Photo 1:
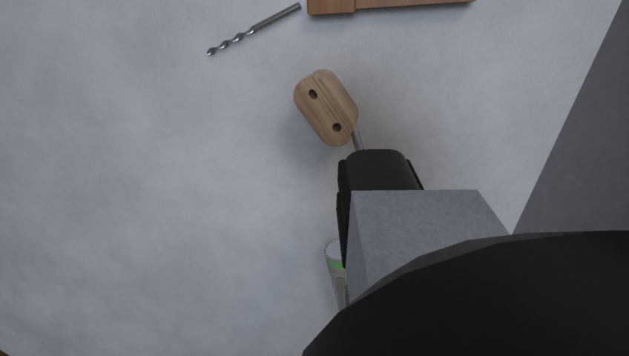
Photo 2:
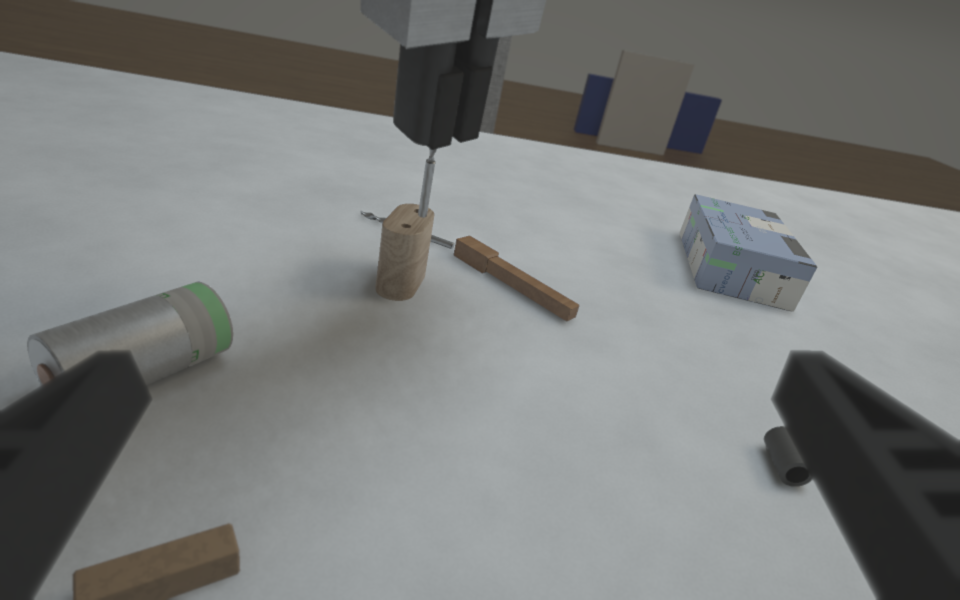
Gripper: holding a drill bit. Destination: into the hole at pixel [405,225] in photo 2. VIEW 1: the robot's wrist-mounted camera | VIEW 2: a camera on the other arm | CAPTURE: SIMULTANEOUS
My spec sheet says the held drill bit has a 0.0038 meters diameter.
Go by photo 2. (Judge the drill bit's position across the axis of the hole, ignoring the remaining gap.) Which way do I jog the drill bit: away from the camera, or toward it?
away
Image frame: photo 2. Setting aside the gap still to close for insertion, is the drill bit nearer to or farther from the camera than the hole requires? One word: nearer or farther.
nearer
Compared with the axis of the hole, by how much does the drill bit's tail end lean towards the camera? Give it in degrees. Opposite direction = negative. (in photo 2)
15
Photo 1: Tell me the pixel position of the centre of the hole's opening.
[336, 127]
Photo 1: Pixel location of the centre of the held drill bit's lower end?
[355, 133]
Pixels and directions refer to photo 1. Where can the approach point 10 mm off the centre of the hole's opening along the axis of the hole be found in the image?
[333, 133]
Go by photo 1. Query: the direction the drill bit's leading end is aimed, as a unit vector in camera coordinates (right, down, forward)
[-0.01, -0.56, 0.83]
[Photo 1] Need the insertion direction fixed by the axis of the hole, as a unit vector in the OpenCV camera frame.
[0.19, -0.41, 0.89]
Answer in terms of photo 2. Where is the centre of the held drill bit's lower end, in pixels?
[422, 215]
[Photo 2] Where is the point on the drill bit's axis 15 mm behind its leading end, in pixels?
[426, 185]
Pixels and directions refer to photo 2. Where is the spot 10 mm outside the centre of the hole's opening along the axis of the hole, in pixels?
[408, 204]
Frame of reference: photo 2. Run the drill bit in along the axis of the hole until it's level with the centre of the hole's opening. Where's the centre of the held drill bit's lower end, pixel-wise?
[419, 234]
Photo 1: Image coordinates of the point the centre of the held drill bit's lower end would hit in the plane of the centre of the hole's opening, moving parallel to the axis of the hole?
[356, 128]
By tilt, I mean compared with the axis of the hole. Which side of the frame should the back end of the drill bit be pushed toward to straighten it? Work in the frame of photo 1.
Left
